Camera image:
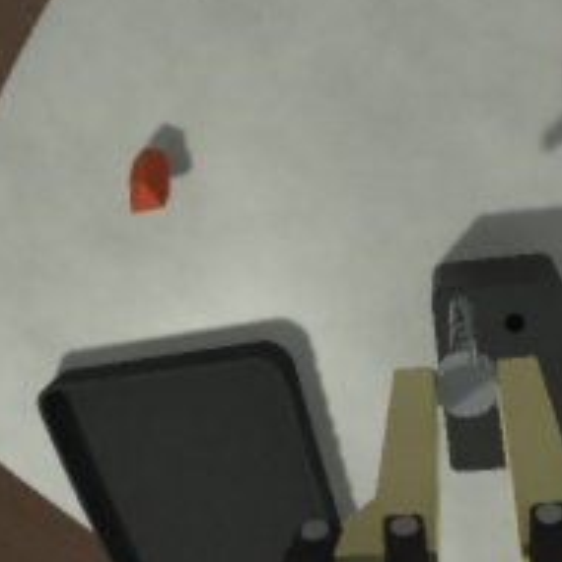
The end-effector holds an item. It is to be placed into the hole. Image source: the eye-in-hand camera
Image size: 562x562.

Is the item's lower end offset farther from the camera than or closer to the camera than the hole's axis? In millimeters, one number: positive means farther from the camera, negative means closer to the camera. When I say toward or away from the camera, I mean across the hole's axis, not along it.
-18.9
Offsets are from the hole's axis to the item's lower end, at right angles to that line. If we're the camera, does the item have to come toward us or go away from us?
away from us
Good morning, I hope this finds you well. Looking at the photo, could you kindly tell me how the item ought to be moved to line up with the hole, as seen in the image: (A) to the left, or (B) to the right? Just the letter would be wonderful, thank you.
B
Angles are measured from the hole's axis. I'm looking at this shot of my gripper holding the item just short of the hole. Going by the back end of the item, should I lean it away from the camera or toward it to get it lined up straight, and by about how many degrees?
Toward the camera, 6.5°
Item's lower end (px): (460, 305)
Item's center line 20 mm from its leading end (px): (463, 343)
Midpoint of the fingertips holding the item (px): (466, 383)
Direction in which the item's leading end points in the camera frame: [0.06, -0.44, 0.90]
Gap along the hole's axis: 26.4 mm
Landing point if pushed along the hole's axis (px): (458, 274)
